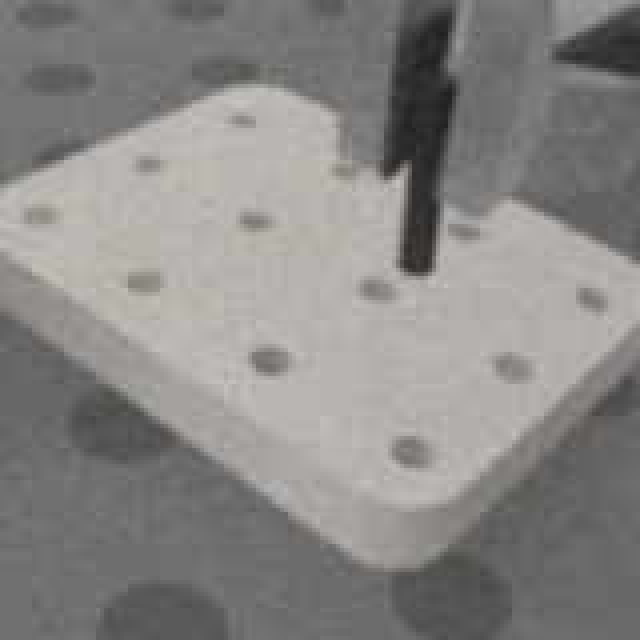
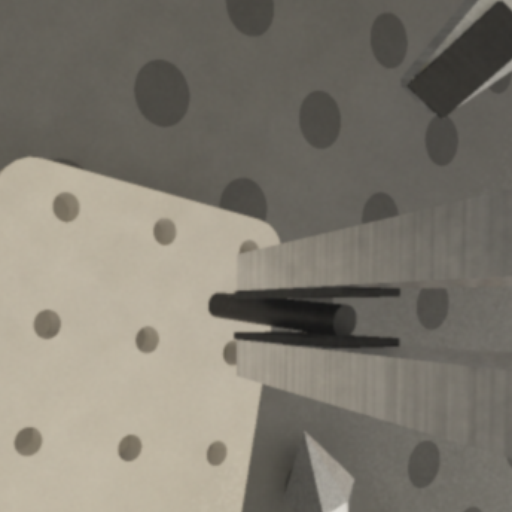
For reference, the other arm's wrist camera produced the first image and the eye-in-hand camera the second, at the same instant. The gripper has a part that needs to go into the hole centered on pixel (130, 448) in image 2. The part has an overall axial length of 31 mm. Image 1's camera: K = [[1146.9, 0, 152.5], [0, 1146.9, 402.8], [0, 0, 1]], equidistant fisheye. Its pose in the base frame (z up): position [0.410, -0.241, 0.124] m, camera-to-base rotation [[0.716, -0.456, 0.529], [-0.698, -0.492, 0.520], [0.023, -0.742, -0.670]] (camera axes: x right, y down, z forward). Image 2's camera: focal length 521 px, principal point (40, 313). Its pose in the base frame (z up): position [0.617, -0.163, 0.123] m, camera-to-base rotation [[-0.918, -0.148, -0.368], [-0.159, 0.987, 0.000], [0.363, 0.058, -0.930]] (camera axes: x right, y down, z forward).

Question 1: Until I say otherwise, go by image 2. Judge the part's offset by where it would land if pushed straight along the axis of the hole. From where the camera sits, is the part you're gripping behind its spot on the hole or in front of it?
Behind
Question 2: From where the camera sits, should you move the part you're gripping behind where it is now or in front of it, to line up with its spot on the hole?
In front
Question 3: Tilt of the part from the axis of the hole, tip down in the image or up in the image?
up
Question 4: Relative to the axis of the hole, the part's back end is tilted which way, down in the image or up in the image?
down
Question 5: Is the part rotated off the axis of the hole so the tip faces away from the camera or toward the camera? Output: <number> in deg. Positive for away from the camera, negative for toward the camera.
-3
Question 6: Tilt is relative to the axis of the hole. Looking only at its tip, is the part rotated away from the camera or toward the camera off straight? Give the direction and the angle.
Toward the camera, 3°
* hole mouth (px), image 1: (256, 222)
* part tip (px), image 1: (415, 266)
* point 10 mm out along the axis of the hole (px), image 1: (260, 173)
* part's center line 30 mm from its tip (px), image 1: (436, 86)
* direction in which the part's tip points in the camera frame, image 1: [0.03, 0.74, 0.67]
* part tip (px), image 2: (218, 304)
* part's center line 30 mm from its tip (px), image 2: (338, 320)
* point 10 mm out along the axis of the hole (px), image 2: (152, 460)
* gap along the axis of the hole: 14 mm
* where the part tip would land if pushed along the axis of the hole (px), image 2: (180, 302)
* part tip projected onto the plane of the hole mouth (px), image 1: (401, 339)
